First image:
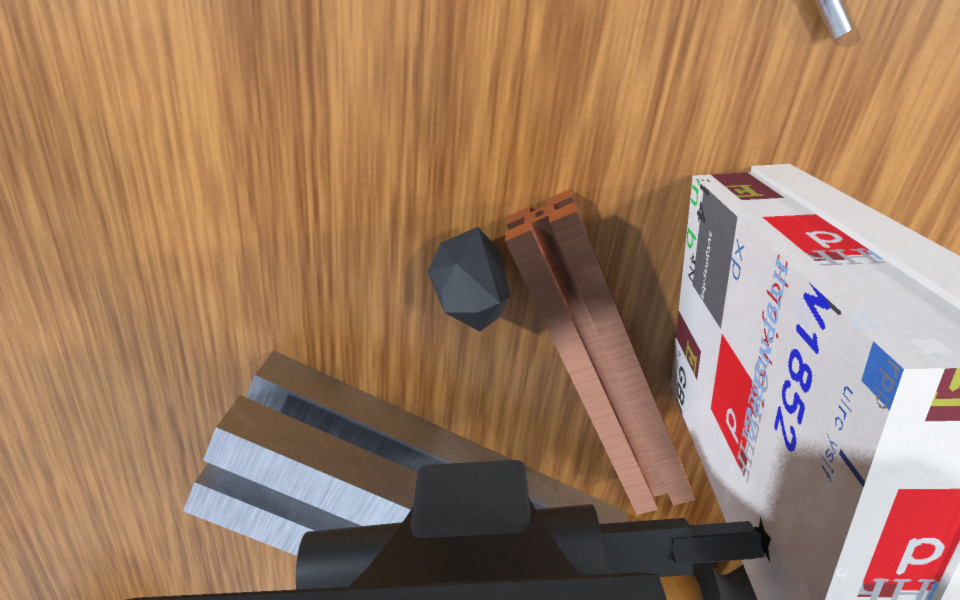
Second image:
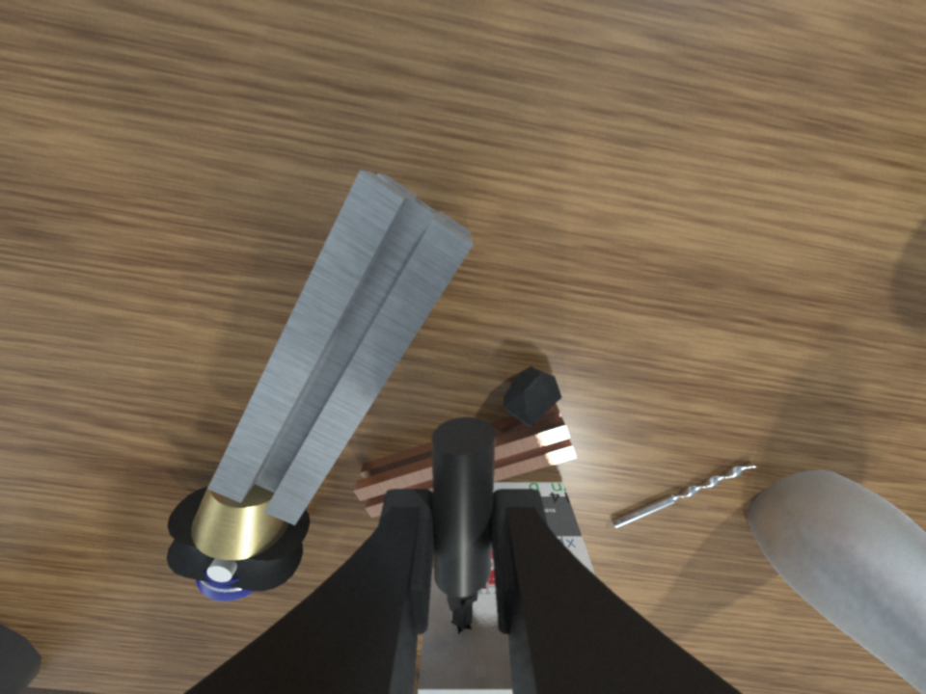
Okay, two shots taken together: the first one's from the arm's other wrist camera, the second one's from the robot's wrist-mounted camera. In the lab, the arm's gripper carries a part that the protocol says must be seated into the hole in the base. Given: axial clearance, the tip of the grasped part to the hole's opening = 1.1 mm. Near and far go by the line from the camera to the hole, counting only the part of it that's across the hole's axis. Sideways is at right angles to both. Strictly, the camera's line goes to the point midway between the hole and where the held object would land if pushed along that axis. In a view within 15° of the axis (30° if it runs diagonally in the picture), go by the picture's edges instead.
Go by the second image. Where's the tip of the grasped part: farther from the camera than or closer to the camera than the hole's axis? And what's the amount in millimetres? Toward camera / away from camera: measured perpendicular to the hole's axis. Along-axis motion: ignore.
closer, 0.3 mm

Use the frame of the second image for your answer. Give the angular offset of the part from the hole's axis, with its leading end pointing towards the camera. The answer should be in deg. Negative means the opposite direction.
-5.4

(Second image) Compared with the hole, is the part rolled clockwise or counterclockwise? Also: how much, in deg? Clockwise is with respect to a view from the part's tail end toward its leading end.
counterclockwise, 20.2°

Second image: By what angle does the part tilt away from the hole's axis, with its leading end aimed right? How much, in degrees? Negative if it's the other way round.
-0.3
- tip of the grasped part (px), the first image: (756, 541)
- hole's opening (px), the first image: (762, 539)
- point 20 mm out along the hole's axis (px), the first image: (630, 538)
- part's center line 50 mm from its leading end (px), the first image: (434, 564)
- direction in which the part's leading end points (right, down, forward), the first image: [1.00, -0.08, -0.01]
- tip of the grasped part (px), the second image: (462, 620)
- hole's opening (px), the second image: (462, 621)
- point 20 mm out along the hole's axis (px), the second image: (462, 575)
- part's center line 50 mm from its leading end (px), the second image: (463, 503)
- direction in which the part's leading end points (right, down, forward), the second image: [-0.01, 0.88, 0.48]
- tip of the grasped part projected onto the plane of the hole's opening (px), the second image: (462, 622)
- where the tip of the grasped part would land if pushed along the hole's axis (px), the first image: (763, 541)

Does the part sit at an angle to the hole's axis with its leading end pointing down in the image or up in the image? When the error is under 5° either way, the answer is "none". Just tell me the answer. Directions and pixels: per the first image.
none

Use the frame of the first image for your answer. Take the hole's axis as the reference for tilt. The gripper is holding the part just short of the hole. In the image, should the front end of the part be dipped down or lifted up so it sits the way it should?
down
